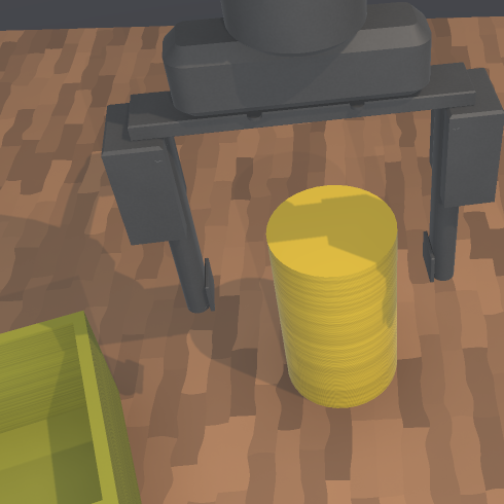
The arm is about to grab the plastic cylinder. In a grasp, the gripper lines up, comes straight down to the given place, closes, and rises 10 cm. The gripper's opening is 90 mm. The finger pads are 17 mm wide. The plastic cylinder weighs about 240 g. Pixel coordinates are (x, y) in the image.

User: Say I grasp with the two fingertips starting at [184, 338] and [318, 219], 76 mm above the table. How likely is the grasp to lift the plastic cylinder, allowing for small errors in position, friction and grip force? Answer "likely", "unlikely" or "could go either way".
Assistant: unlikely
